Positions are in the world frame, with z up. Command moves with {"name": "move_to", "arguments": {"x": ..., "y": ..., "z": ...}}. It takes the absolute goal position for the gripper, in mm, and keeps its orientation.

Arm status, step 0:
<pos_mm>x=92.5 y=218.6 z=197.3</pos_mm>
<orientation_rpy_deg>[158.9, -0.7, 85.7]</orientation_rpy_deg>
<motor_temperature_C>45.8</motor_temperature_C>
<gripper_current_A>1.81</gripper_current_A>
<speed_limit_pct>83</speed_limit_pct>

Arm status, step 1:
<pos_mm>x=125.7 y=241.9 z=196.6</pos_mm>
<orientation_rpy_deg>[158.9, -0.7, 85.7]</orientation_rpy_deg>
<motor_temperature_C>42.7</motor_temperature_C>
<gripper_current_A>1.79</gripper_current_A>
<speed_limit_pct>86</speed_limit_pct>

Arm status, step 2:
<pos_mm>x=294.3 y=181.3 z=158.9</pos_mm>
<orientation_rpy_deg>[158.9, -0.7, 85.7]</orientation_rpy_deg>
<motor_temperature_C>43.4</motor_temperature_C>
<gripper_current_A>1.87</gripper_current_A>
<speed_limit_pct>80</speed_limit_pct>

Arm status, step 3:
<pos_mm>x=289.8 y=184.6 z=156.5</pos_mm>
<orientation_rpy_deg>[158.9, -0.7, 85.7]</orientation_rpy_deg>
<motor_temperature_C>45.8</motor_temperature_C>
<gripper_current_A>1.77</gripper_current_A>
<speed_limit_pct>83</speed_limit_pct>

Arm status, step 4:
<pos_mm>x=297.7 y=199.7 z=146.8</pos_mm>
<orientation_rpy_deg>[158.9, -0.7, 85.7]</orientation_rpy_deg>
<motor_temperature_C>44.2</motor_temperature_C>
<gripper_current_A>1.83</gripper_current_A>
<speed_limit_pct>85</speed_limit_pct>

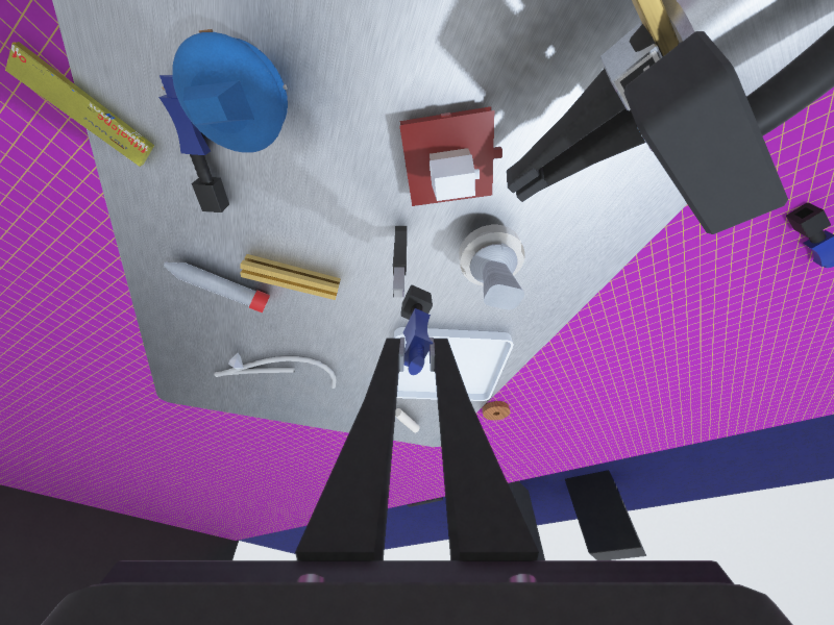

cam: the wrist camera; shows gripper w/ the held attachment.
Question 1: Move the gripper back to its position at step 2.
{"name": "move_to", "arguments": {"x": 294.3, "y": 181.3, "z": 158.9}}
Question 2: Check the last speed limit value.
85%
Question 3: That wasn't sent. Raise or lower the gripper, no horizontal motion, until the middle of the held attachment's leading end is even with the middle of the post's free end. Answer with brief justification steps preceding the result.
Now at x=297.7 y=199.7 z=146.8
Move by x=0.0 y=0.0 z=-3.5
x: 297.7 + 0.0 = 297.7
y: 199.7 + 0.0 = 199.7
z: 146.8 - 3.5 = 143.3
Answer: {"name": "move_to", "arguments": {"x": 297.7, "y": 199.7, "z": 143.3}}
